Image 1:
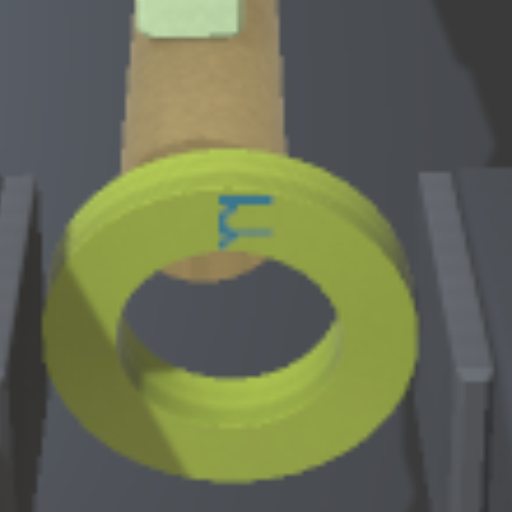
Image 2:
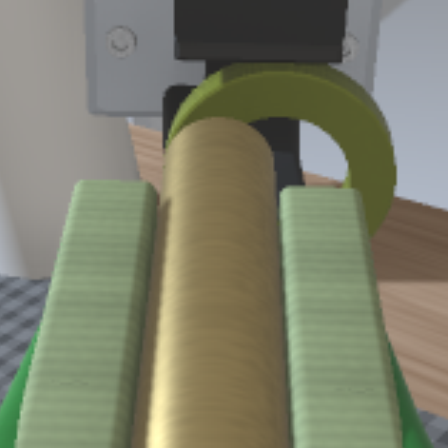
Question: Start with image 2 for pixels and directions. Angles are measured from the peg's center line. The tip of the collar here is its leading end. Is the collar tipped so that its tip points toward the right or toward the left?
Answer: Its tip points toward the left.
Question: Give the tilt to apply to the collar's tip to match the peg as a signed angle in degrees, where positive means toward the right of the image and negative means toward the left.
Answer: +2°
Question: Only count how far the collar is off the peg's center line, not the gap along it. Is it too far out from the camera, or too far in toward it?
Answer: Too far out from the camera, 2 mm.
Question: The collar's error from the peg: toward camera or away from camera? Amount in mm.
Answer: Away from camera, 2 mm.
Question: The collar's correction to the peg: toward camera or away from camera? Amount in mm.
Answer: Toward camera, 2 mm.
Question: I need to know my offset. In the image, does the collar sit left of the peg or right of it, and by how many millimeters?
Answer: Right of it, 6 mm
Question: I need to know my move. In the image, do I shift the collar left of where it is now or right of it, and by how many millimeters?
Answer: Left of it, 6 mm
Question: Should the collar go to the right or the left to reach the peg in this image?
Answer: The left
